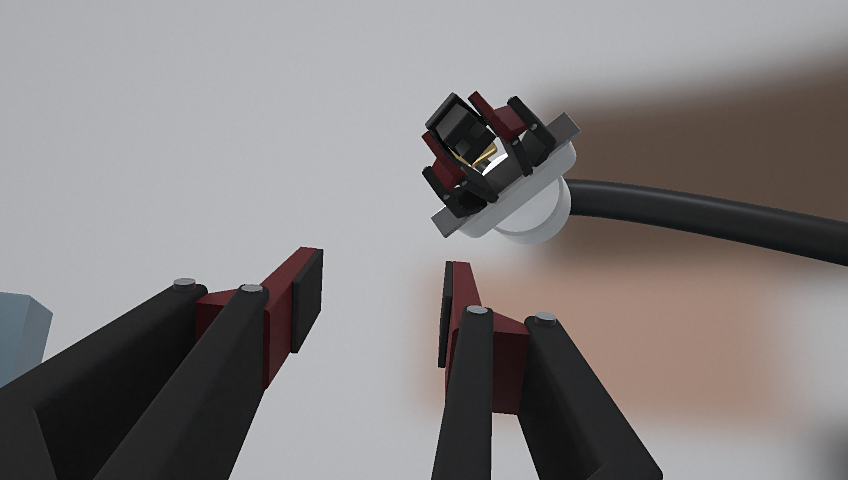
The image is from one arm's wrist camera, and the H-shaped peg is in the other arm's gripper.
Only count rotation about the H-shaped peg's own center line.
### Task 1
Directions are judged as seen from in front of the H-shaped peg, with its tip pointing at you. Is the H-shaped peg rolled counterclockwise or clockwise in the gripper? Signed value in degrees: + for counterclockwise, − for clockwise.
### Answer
10

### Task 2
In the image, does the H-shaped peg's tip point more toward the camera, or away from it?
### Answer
Toward
